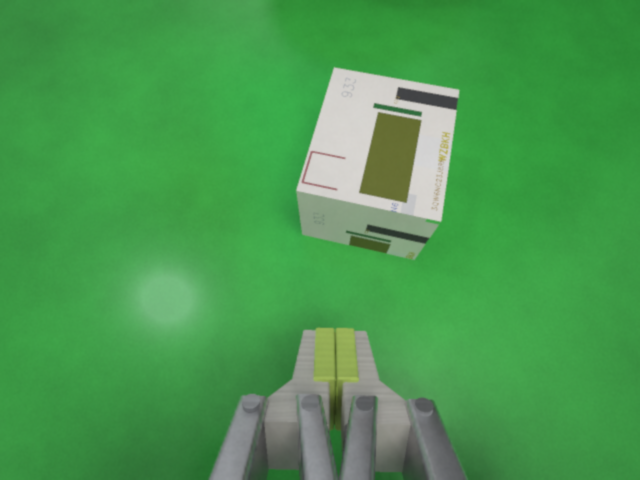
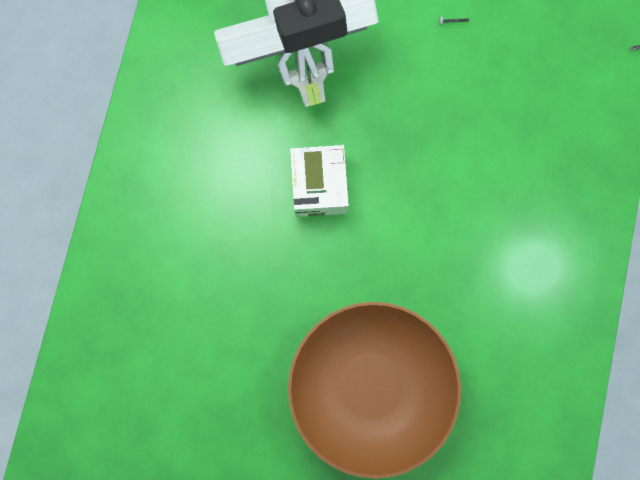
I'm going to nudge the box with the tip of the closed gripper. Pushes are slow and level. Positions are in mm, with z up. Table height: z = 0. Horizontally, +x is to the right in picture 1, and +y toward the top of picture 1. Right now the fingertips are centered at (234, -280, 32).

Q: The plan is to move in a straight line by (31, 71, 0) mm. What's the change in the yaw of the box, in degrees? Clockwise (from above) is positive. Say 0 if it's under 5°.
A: -22

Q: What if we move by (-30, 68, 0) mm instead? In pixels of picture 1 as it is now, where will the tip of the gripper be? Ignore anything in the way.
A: (258, 182)
